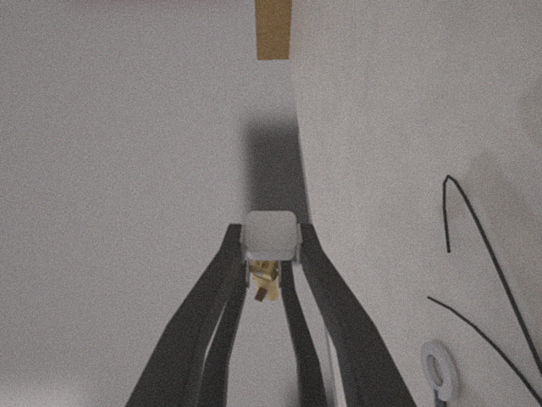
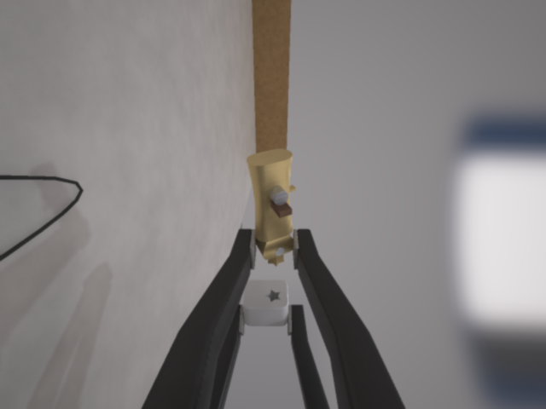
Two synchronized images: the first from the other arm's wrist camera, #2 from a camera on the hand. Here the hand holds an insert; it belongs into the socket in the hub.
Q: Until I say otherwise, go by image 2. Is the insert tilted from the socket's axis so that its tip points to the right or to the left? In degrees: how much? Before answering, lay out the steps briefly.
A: Tip at (275, 260)
50 mm back along its center line: (271, 184)
If it were straight, that would be at (276, 179)
The difference has a component of 4.9 px to the left
At about 2.19 px/mm, that's 4.9 / 2.19 = 2.2 mm
Its back end leans asin(2.2 / 50) = 3° that way, so its tip points to the right
Final answer: right, 3 degrees
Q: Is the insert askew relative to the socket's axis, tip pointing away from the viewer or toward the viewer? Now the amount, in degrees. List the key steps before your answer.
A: Tip at (275, 260)
50 mm back along its center line: (271, 184)
If it were straight, that would be at (276, 179)
The difference has a component of 4.5 px toward the viewer
At about 0.97 px/mm, that's 4.5 / 0.97 = 4.6 mm
Its back end leans asin(4.6 / 50) = 5° that way, so its tip points away from the viewer
Final answer: away, 5 degrees
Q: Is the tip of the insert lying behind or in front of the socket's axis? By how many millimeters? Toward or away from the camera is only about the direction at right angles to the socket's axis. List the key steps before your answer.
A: Image 2: tip at (275, 260), socket at (273, 295)
Image 1: tip at (262, 258), socket at (262, 245)
Let g be the gap along the axis, d the offset away from image 2's camera, and s the offset to the right in image 2
s ≈ 1.1 mm
In image 2 it looks 18.5 mm out along the axis: 0.66 g + 0.75 d = 18.5
In image 1 it looks 8.2 mm out along the axis: 0.4 g - 0.92 d - 0.07 s = 8.2
Solving: g = 25.6 mm, d = 2.1 mm
Final answer: behind, 2.1 mm
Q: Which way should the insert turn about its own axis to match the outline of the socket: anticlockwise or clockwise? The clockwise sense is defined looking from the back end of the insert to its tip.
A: clockwise
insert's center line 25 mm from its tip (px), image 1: (264, 273)
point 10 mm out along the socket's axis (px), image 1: (263, 252)
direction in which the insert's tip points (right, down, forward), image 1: [-0.05, -0.60, -0.80]
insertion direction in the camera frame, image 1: [0.00, -0.53, -0.85]
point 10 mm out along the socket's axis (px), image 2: (273, 283)
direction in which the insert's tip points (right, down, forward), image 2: [0.05, 0.81, 0.59]
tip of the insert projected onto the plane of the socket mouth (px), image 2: (275, 293)
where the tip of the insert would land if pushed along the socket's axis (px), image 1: (261, 242)
